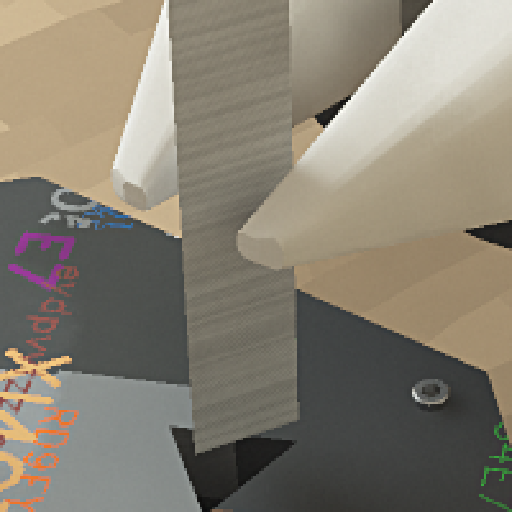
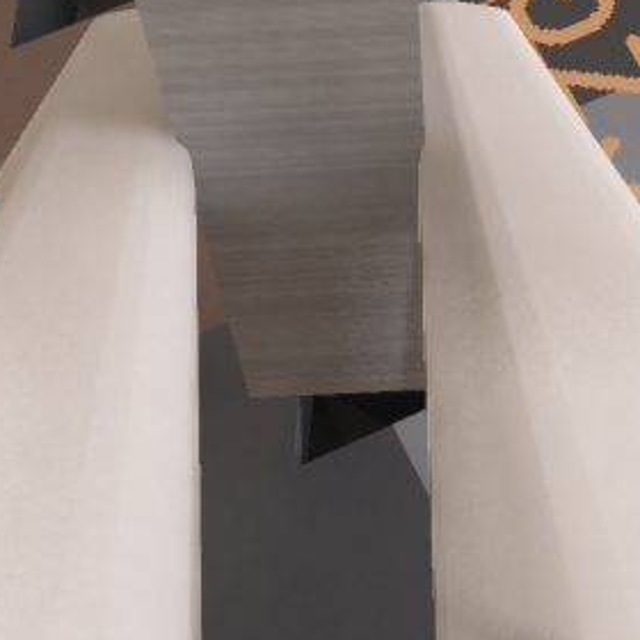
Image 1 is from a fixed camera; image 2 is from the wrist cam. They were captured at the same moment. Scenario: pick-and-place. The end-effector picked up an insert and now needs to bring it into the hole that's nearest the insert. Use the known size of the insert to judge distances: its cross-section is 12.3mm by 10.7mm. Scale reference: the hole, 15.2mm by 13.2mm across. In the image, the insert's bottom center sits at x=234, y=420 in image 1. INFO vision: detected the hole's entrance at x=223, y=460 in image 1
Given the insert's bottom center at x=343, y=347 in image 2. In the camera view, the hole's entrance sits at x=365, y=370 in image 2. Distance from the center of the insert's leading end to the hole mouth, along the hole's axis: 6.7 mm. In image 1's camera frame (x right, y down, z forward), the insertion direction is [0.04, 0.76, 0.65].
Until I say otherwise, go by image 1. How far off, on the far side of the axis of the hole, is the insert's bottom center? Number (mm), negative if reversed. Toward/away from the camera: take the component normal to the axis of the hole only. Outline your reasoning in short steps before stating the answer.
Image 1: bottom at x=234, y=420, hole at x=223, y=460
Image 2: bottom at x=343, y=347, hole at x=365, y=370
Let g be the gap along the axis, d the offset away from image 1's camera, and s the offset to the right in image 1
s ≈ 1.7 mm
In image 1 it looks 4.3 mm out along the axis: 0.7 g + 0.71 d = 4.3
In image 2 it looks 1.5 mm out along the axis: 0.34 g - 0.65 d - 0.68 s = 1.5
Solving: g = 6.7 mm, d = -0.6 mm
So: -0.6
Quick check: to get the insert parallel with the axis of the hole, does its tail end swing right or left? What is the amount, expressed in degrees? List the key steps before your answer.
Bottom at x=234, y=420
50 mm back along its center line: x=219, y=76
If it were straight, that would be at x=198, y=61
The difference has a component of 18.4 px right
At about 10.14 px/mm, that's 18.4 / 10.14 = 1.8 mm
Its tail end leans asin(1.8 / 50) = 2° that way, so its bottom points left
So: left, 2°
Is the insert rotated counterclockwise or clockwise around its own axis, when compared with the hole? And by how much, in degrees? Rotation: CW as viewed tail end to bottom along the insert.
clockwise, 23°
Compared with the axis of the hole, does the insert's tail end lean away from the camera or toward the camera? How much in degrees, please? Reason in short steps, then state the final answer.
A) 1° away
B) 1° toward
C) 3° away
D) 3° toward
If it were straight, the insert would be seen about 46° from end-on
It's seen about 43° from end-on
Its tail end leans 46 - 43 = 3° toward the camera, so its bottom points away from the camera
So: D
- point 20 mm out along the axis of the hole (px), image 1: x=209, y=331
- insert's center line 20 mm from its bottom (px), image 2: x=323, y=224
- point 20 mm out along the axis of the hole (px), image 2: x=370, y=260
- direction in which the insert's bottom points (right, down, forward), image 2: [0.00, 0.39, 0.92]
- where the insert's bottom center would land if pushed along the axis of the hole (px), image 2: x=342, y=380
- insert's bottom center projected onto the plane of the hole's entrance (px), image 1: x=238, y=462
